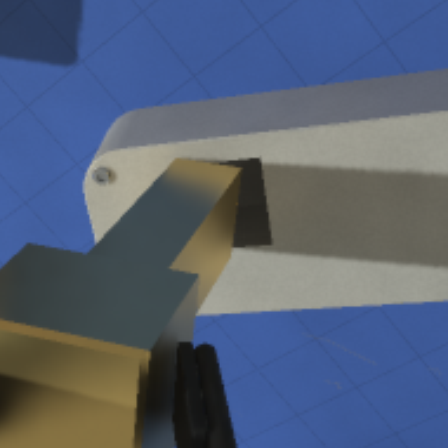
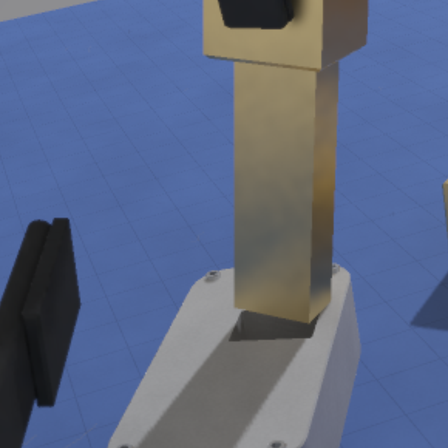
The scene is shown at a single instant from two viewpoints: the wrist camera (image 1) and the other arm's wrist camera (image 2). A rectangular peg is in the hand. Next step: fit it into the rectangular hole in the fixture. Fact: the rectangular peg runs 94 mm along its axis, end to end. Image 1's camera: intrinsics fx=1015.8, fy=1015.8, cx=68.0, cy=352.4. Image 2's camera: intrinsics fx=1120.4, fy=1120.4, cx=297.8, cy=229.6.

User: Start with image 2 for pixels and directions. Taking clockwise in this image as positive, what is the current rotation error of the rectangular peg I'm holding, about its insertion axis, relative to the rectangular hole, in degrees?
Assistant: +13°

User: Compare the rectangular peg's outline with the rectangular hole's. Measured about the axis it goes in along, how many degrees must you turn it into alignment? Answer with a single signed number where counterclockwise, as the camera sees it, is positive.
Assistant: +13 degrees

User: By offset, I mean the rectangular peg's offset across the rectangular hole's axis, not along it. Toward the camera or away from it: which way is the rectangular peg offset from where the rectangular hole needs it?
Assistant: Away

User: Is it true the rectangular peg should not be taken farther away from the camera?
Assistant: Yes

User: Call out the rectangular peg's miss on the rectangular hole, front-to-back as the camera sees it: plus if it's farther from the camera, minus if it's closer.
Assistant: +5 mm

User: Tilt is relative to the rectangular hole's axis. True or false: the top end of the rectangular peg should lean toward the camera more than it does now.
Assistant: True

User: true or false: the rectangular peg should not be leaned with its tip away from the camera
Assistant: false

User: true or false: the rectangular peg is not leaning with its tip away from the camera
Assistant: true

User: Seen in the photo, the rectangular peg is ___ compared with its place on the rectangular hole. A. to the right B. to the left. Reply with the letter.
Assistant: A

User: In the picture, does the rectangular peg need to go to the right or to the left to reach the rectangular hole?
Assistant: It needs to go to the left.

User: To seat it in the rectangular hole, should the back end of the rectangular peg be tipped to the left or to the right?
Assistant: left

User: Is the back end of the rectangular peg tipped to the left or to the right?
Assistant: right

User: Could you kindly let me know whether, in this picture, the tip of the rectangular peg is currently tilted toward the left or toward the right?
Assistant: The tip is tilted toward the left.
